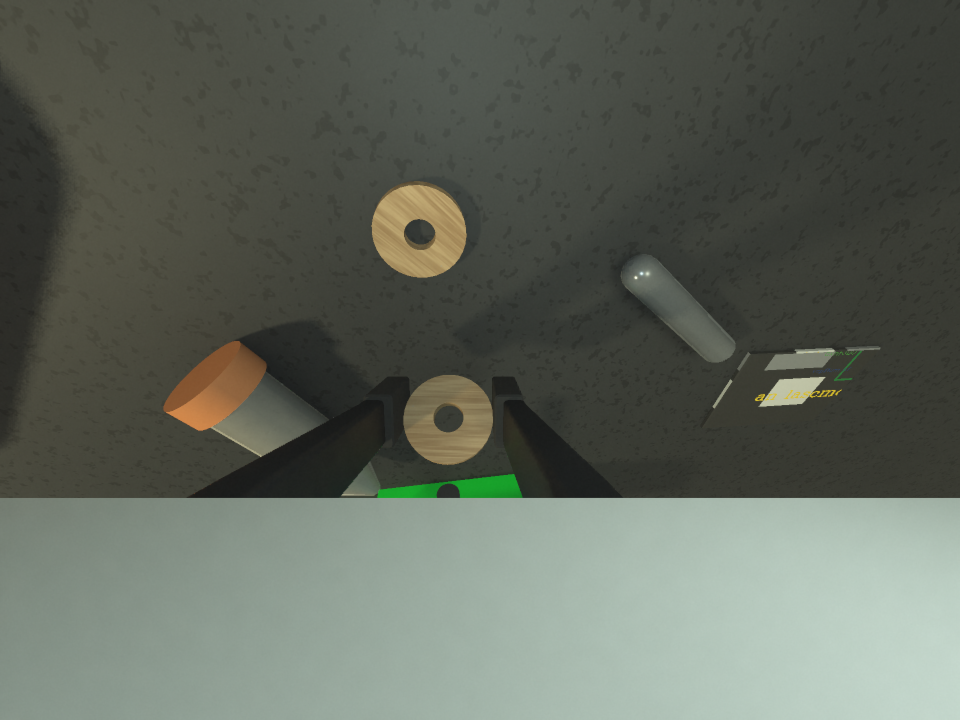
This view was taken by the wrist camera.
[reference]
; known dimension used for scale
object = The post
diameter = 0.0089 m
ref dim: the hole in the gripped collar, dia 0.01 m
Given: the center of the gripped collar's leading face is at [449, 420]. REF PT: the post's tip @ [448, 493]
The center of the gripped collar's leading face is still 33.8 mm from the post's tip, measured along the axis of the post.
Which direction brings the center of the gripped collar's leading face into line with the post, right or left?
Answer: left

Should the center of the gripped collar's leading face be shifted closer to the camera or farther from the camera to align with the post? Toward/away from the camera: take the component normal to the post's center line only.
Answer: closer

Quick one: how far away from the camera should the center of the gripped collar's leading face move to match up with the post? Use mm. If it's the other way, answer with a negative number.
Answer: -8

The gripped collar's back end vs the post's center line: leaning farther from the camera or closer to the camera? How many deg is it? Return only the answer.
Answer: closer, 29°
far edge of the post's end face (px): [446, 483]
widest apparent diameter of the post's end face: 23 px
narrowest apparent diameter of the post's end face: 21 px
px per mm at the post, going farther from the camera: 2.4
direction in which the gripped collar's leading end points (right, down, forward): [-0.03, 0.35, 0.93]
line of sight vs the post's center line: 30°
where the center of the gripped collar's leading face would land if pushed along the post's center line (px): [456, 474]
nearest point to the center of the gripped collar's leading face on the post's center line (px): [438, 439]
